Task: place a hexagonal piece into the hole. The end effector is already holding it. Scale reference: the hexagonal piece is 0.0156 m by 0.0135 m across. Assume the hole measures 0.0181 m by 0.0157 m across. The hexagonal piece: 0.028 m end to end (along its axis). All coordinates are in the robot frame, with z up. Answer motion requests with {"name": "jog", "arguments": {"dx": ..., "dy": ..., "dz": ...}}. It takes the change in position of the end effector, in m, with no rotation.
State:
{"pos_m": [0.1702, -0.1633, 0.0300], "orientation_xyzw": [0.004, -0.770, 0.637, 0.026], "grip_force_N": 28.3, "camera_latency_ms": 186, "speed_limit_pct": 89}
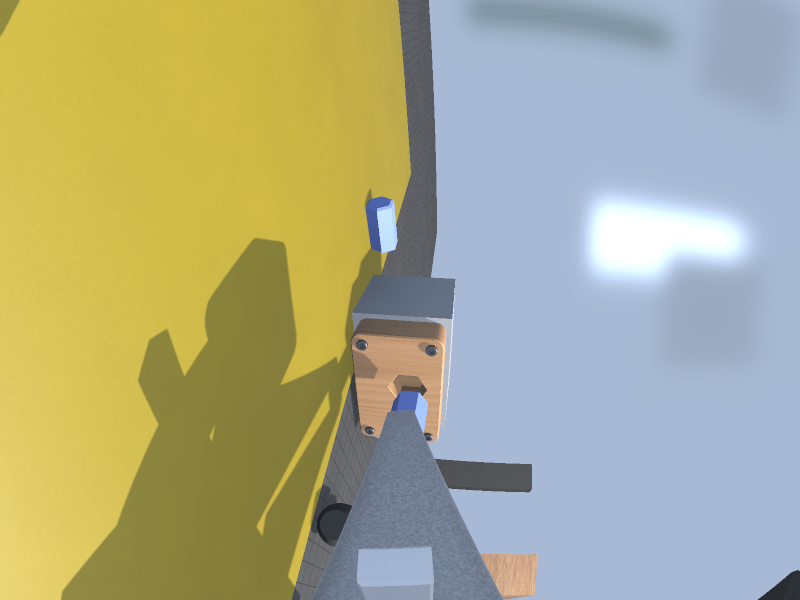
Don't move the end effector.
{"name": "jog", "arguments": {"dx": 0.0000, "dy": 0.0000, "dz": 0.0000}}
